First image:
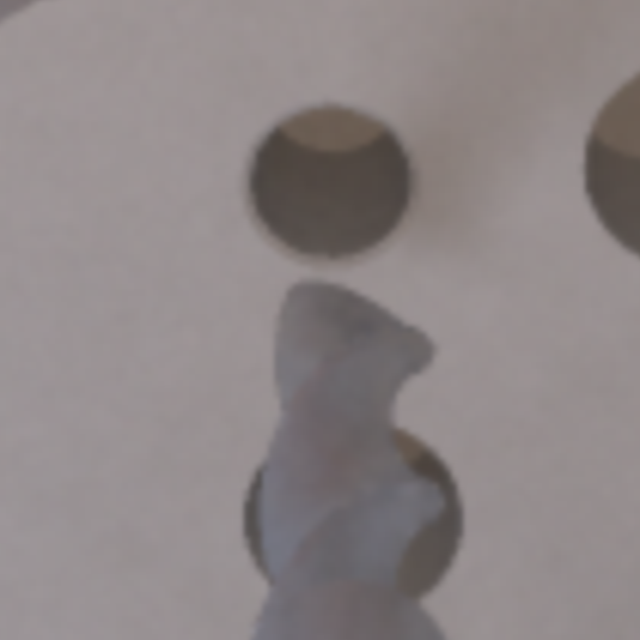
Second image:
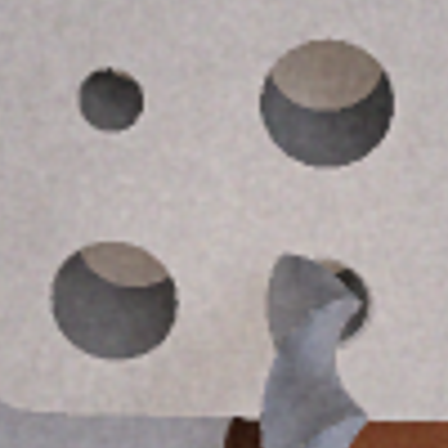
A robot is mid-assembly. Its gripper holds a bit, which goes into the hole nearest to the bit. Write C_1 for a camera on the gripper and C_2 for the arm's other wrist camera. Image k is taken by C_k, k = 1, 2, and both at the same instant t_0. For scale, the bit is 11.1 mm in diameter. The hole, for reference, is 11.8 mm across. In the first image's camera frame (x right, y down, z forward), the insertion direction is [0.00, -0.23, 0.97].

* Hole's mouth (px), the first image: (330, 185)
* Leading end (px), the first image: (354, 329)
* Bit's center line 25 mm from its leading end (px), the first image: (352, 456)
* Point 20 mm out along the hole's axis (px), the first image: (328, 282)
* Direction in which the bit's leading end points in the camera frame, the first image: [0.01, -0.18, 0.98]
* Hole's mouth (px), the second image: (322, 305)
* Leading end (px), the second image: (313, 283)
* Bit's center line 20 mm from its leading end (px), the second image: (313, 358)
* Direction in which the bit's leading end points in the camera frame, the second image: [0.00, -0.36, 0.93]
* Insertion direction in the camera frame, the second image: [0.00, -0.31, 0.95]
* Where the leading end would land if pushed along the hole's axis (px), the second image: (313, 252)
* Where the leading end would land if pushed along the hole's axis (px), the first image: (355, 277)
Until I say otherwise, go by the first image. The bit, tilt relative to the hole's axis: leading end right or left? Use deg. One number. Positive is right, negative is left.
0
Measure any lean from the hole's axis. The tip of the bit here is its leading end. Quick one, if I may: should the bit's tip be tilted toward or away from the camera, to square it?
Toward
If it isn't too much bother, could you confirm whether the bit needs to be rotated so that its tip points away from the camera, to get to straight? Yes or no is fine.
No
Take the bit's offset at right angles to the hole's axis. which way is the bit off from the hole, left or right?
right
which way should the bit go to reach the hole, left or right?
left
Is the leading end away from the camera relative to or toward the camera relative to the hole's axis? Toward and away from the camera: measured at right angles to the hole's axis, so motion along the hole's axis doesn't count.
Away
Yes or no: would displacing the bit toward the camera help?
Yes
